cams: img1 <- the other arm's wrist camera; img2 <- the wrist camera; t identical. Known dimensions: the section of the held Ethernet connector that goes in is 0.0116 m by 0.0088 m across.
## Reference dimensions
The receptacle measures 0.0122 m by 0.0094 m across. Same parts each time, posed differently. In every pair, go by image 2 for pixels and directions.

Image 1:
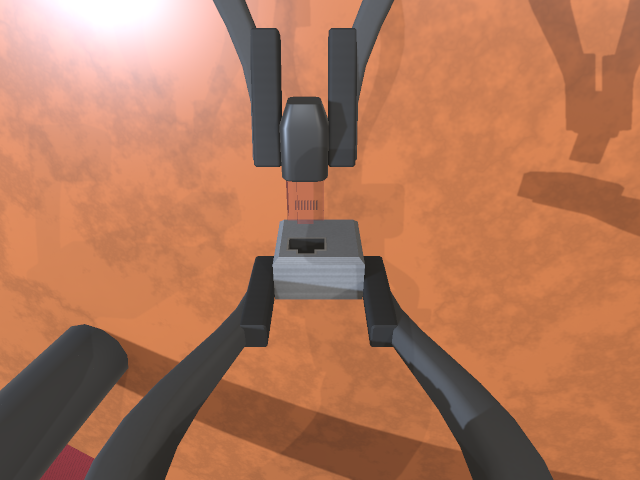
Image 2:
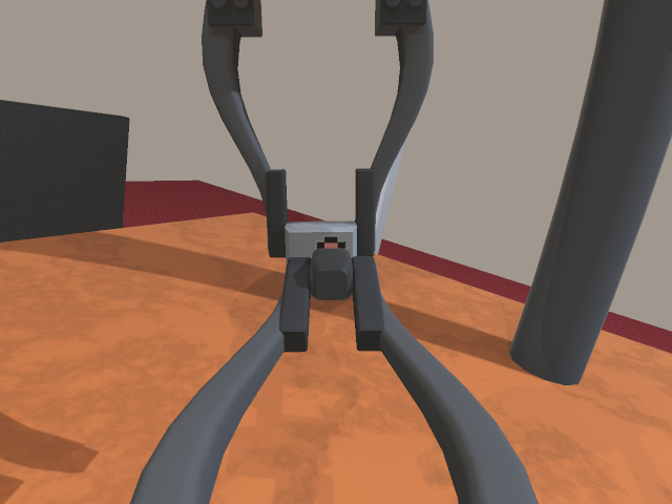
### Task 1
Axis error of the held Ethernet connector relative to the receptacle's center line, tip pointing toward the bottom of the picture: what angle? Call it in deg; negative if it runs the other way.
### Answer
0
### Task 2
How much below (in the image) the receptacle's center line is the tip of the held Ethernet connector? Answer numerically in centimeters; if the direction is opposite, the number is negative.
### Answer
0.00
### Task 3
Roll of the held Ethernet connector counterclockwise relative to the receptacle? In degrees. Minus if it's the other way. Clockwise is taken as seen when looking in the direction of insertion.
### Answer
0
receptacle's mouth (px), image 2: (331, 250)
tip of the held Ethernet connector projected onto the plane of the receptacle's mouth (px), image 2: (331, 250)
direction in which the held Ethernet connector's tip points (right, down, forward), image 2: [-0.01, -0.23, 0.97]

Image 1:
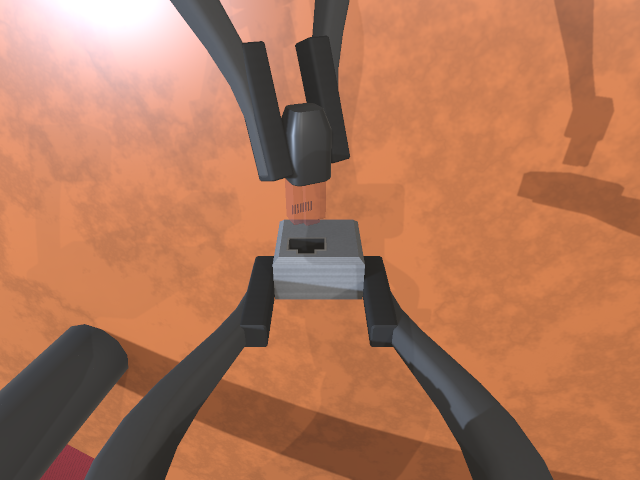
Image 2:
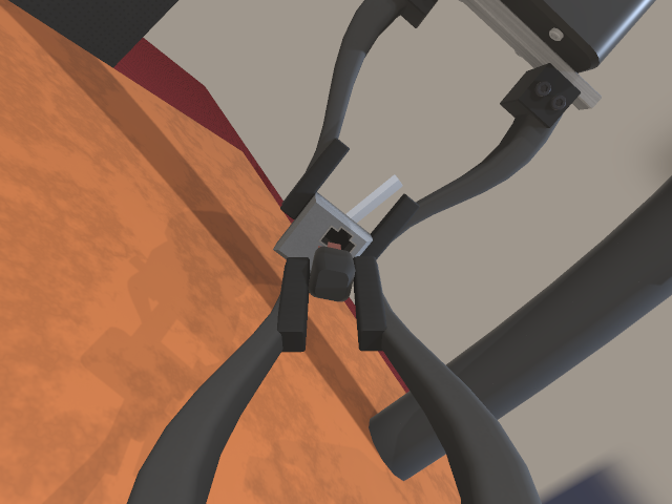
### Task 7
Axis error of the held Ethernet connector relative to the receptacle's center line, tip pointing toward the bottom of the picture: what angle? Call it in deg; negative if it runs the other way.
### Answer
0
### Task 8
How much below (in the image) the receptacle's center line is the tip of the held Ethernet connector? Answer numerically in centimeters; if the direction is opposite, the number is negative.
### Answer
0.37
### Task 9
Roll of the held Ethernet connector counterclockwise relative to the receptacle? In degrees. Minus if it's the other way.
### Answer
26
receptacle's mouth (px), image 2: (337, 243)
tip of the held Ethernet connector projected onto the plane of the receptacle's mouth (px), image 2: (331, 252)
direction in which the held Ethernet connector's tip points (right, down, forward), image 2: [-0.01, -0.23, 0.97]

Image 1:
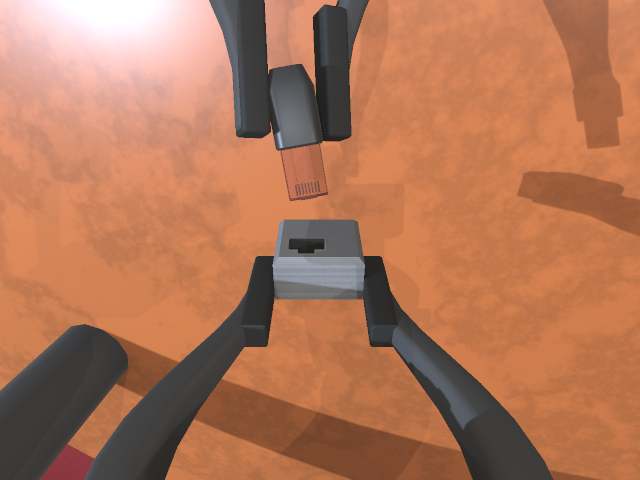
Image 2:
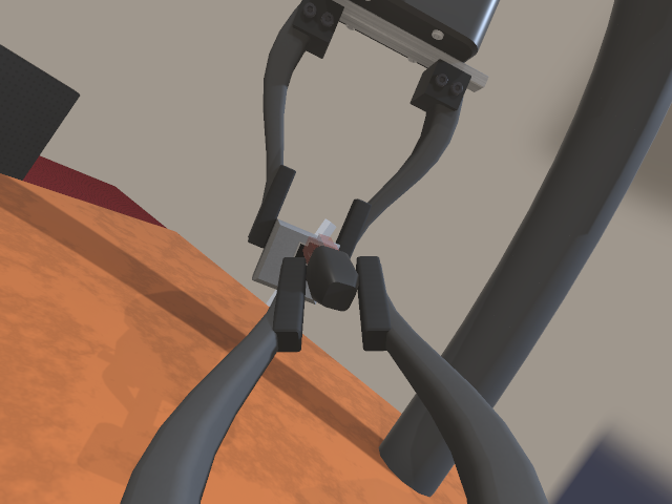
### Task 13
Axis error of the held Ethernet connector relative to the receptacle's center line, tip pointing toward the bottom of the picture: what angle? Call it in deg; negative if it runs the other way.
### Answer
-21
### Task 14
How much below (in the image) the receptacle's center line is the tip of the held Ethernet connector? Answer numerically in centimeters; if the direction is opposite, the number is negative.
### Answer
-0.54
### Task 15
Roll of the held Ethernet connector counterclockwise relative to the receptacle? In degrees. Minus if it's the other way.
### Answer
3
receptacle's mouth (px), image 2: (310, 256)
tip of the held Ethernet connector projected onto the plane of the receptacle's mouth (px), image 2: (312, 243)
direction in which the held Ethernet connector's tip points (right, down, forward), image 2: [-0.20, -0.43, 0.88]

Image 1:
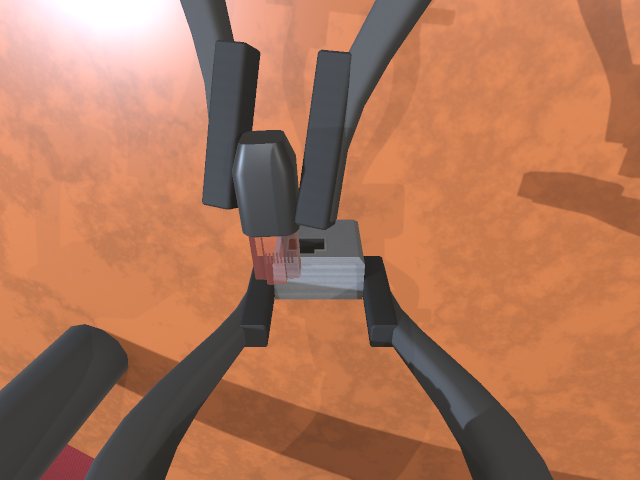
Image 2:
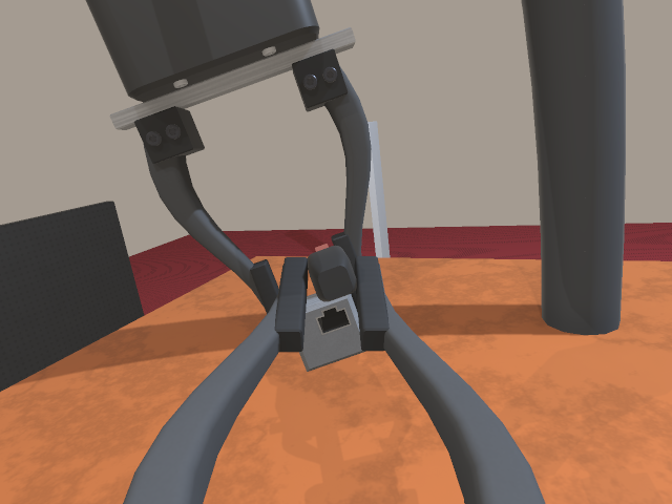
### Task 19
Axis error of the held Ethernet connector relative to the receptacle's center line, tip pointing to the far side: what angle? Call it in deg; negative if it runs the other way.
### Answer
1
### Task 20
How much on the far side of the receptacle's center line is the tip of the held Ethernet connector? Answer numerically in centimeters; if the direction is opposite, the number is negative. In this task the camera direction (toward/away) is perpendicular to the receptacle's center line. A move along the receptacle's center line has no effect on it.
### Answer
-3.03
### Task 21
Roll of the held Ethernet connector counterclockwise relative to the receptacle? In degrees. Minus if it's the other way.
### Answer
0
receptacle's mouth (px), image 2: (333, 321)
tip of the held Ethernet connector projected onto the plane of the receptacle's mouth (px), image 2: (324, 252)
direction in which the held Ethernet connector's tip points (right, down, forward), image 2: [-0.10, -0.19, 0.98]

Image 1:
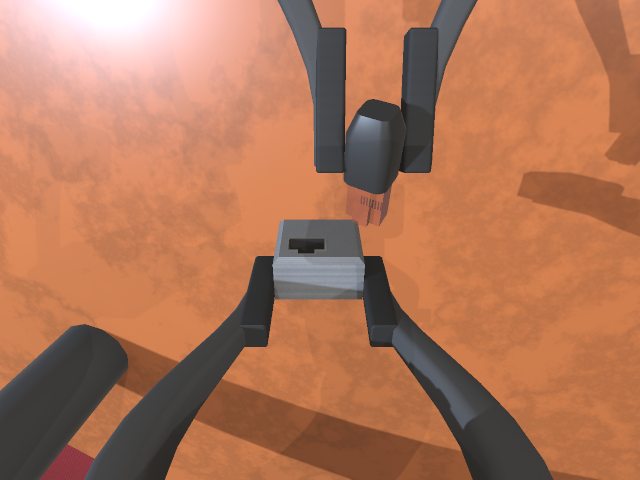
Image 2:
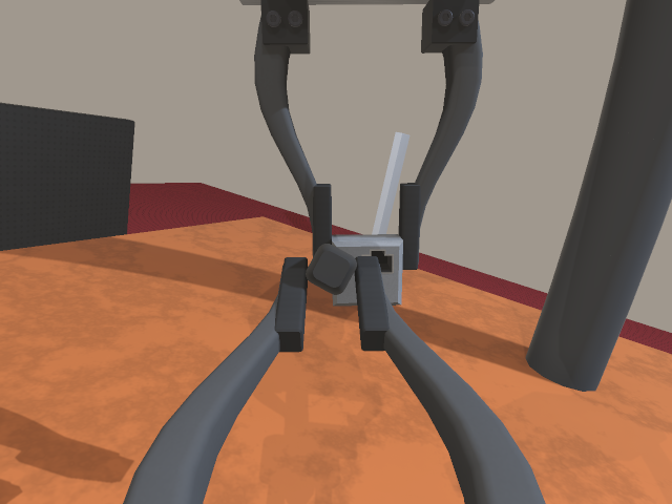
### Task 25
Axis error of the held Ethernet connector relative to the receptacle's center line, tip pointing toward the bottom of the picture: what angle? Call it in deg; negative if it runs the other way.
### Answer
15
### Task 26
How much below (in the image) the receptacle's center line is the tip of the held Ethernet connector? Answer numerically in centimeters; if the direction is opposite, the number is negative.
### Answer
-0.15
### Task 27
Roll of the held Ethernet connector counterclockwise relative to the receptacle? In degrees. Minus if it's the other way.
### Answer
-29
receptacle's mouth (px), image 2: (377, 264)
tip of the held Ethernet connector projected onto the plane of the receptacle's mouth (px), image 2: (331, 260)
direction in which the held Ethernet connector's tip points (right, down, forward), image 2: [-0.01, 0.03, 1.00]

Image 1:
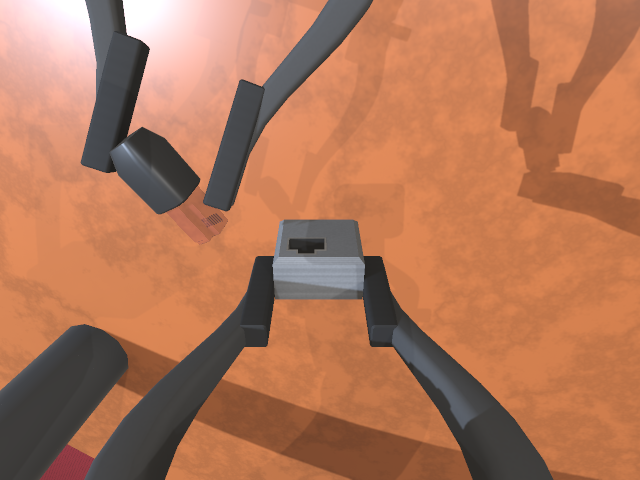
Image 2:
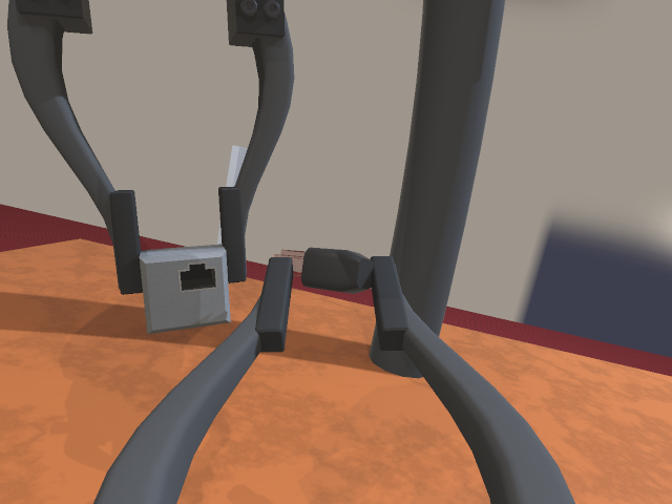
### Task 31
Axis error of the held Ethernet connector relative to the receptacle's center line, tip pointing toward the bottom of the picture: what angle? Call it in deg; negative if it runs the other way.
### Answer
3
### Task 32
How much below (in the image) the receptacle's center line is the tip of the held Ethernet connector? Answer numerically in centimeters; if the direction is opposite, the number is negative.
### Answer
-0.45
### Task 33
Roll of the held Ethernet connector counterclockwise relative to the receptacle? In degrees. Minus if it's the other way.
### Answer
-17
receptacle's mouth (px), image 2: (198, 279)
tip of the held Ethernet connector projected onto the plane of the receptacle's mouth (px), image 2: (278, 261)
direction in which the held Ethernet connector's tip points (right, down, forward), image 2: [-0.80, -0.06, 0.60]
